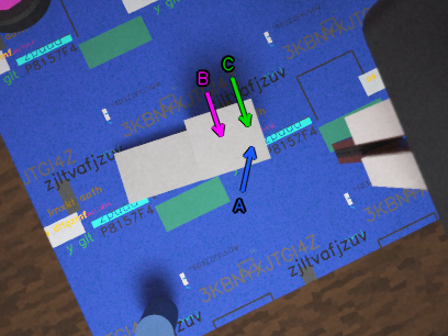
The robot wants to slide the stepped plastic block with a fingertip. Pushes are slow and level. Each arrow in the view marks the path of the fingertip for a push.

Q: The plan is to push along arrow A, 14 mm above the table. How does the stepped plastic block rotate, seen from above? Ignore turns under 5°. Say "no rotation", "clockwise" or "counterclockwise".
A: counterclockwise
